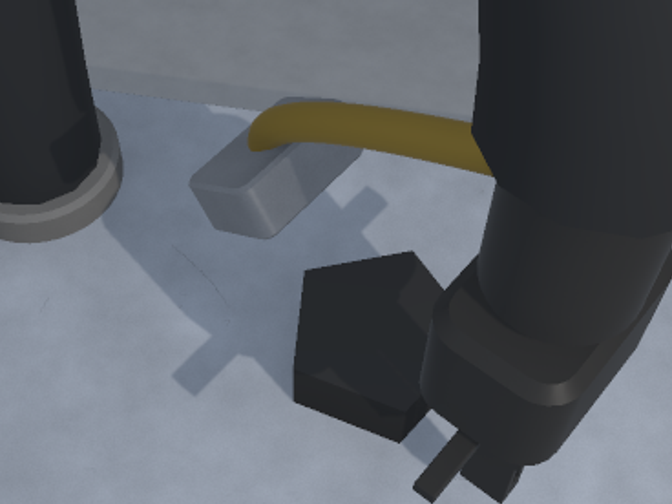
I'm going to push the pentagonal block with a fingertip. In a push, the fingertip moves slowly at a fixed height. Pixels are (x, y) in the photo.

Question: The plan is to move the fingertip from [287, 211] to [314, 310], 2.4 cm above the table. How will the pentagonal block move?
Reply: It slides, and turns counterclockwise by about 25° (seen from above).
